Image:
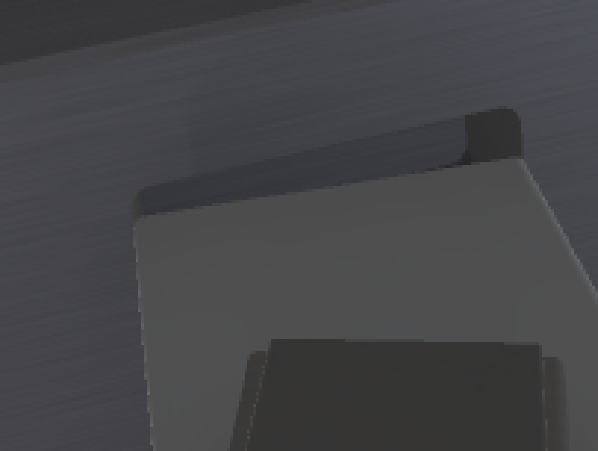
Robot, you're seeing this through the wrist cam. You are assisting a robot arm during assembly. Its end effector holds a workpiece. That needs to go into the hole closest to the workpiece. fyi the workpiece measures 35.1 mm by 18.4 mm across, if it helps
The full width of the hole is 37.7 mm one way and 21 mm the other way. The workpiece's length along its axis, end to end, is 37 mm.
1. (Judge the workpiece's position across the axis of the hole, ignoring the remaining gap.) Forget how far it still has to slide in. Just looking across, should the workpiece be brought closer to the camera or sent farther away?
farther away
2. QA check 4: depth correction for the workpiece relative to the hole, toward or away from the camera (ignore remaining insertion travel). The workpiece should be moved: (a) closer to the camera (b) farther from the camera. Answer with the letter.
b
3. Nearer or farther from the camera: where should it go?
farther
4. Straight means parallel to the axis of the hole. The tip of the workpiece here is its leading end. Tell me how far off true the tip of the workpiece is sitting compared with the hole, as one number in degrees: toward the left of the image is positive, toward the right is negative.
-1.6°
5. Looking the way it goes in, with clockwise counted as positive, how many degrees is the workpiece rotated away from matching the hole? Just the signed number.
+3.2
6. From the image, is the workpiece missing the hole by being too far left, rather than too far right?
Yes
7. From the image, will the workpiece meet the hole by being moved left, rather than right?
No
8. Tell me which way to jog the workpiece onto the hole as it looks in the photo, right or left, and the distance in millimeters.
Right, 1.2 millimeters
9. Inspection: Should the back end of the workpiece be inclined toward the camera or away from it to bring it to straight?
The back end should be inclined 2.0° away from the camera.
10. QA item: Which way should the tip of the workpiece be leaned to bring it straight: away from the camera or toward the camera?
The tip should be leaned 2.0° toward the camera.
